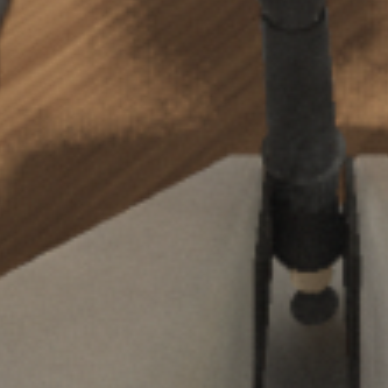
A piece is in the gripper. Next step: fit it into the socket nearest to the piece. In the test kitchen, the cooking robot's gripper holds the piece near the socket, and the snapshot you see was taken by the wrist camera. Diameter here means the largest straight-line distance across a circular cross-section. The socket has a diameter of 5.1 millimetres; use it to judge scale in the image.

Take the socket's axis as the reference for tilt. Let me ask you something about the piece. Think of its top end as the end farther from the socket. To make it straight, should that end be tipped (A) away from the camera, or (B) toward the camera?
A
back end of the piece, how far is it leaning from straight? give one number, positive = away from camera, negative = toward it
-3°
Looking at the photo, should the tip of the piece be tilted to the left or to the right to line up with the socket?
To the right.
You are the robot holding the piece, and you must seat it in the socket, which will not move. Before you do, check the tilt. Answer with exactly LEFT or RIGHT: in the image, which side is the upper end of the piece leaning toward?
RIGHT
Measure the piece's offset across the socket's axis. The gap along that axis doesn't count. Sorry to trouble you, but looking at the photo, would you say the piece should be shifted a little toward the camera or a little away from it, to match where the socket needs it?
toward
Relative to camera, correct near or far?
Near
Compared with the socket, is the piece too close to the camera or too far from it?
Too far
